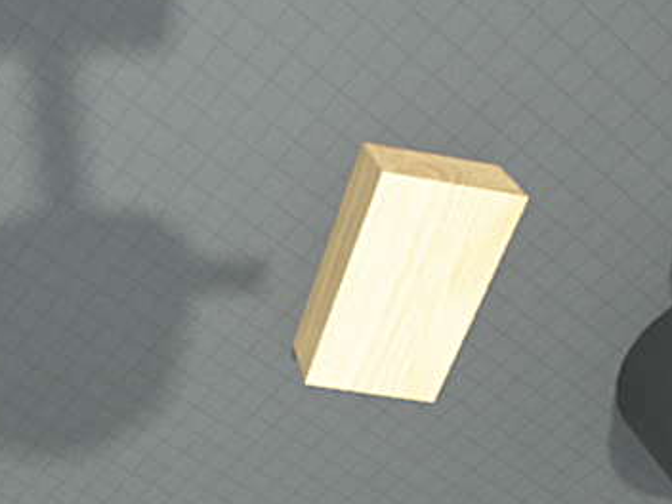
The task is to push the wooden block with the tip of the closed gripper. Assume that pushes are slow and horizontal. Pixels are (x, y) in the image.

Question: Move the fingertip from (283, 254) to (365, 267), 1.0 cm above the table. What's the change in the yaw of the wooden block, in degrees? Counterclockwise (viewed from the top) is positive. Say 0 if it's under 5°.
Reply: 0
